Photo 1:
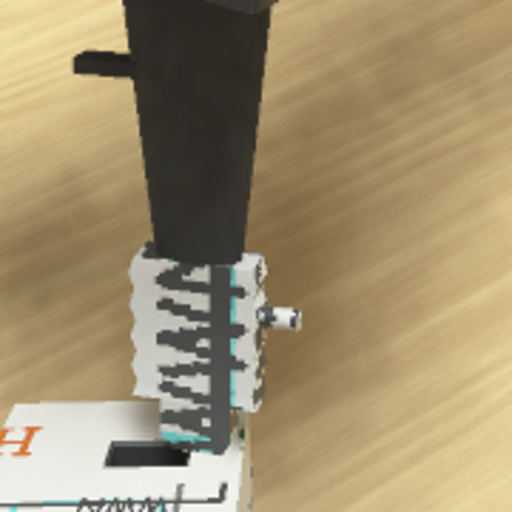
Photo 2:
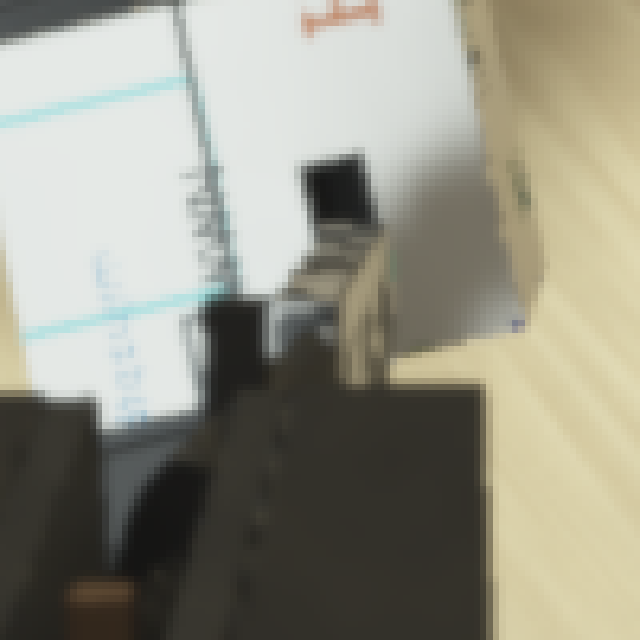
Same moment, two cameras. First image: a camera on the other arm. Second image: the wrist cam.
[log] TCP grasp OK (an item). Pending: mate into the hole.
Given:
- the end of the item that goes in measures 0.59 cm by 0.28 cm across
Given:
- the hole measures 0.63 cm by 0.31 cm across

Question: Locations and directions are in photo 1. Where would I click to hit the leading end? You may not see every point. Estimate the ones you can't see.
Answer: (200, 445)

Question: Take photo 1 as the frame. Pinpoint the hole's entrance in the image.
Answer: (149, 453)

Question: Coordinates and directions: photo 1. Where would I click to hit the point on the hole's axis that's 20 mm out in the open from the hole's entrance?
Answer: (131, 229)

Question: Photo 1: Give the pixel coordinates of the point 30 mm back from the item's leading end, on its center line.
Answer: (197, 100)

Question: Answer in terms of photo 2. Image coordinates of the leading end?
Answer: (372, 297)

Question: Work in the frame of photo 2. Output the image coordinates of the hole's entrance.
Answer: (343, 221)

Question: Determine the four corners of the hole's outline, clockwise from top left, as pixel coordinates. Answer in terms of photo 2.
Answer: (303, 170), (359, 156), (384, 272), (328, 286)

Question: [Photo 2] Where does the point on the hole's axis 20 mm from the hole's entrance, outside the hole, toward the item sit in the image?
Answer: (275, 308)

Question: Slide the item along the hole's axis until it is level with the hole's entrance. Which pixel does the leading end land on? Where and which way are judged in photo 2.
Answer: (372, 296)

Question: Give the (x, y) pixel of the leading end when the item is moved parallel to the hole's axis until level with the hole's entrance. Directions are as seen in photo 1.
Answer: (200, 447)

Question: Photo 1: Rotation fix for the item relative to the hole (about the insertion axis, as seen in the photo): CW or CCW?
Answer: CCW

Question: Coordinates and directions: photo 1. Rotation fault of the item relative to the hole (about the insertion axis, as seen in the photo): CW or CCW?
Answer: CW

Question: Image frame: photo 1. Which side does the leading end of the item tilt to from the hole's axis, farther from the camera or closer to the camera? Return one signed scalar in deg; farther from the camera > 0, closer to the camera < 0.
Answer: 2

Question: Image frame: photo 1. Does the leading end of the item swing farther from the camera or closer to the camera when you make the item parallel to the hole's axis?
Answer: Closer
